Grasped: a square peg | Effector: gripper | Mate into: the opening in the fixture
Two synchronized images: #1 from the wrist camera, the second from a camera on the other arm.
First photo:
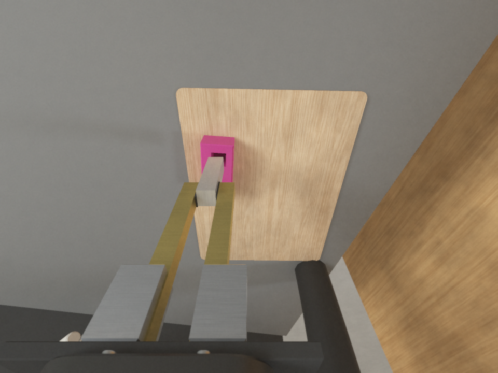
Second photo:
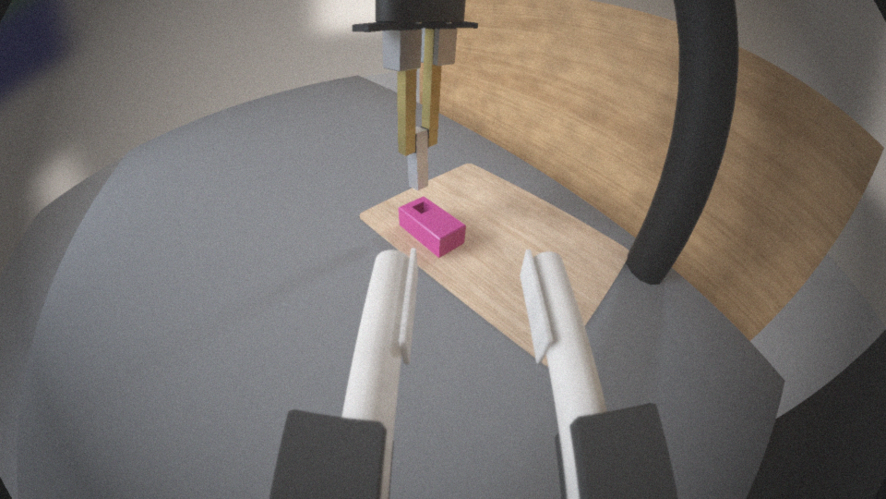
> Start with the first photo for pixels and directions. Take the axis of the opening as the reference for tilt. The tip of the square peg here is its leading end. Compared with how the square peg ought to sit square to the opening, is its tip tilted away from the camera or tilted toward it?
Away from the camera
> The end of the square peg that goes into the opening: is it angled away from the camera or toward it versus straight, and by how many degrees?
Away from the camera, 2°
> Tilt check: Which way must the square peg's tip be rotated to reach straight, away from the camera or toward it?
The tip must be rotated 2° toward the camera.
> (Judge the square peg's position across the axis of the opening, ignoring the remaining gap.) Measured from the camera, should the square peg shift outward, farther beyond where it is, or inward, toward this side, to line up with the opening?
Outward
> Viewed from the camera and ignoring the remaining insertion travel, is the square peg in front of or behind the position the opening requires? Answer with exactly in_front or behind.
in_front
